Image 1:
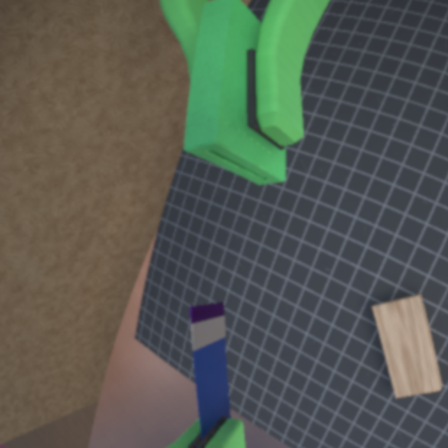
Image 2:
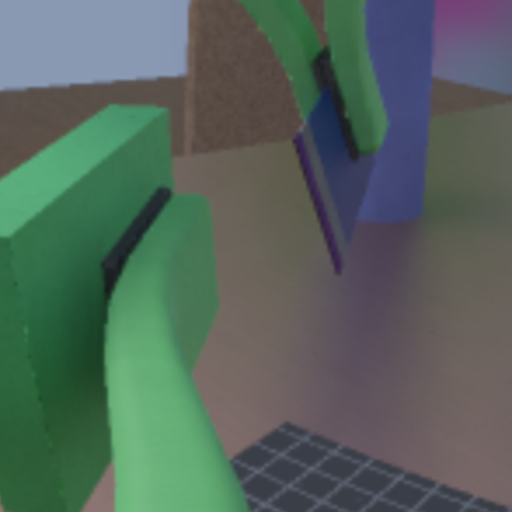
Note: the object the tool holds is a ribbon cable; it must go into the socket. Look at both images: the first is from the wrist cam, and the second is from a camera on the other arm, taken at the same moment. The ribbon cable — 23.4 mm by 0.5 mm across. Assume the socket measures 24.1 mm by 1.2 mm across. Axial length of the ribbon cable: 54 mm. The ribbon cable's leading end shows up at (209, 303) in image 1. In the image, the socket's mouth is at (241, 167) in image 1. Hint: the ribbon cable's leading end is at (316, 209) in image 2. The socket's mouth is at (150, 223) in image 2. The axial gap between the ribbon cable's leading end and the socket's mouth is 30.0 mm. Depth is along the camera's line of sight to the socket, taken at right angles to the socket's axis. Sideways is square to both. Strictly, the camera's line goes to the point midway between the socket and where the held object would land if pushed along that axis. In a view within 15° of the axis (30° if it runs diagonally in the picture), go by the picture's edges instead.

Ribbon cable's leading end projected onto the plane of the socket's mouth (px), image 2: (273, 301)
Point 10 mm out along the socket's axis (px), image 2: (176, 194)
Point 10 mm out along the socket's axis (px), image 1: (240, 211)
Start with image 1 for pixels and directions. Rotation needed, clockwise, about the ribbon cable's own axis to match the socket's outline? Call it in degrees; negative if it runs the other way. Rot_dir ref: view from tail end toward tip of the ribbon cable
-15
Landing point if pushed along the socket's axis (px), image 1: (209, 187)
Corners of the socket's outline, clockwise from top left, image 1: (206, 151), (211, 150), (268, 180), (264, 180)
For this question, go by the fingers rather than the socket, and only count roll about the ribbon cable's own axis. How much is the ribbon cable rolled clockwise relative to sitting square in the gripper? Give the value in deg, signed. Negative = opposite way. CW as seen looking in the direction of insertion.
0
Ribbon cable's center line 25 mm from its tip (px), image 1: (215, 399)
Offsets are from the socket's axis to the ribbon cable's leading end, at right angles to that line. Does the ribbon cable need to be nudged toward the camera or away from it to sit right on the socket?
Toward it
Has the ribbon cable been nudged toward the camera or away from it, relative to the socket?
Away from it
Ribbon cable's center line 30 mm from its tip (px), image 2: (343, 147)
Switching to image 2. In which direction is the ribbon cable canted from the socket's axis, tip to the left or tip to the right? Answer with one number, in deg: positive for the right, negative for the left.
1
